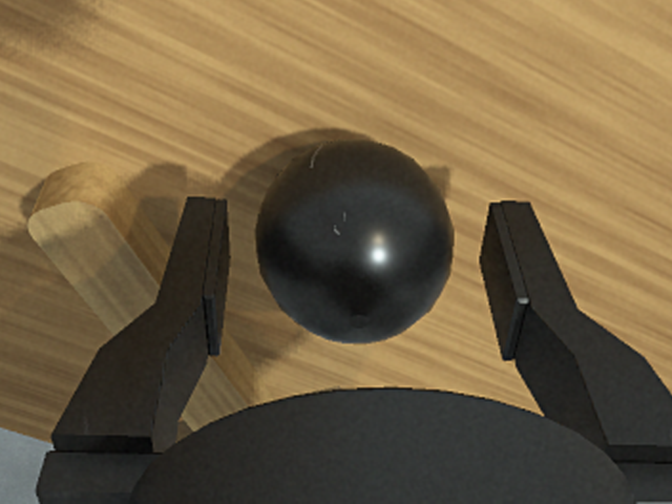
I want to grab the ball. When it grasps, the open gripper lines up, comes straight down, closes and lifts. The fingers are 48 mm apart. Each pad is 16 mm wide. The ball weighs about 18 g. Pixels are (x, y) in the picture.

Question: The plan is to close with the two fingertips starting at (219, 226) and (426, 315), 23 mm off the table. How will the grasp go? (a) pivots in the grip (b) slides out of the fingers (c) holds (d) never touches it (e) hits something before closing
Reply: c
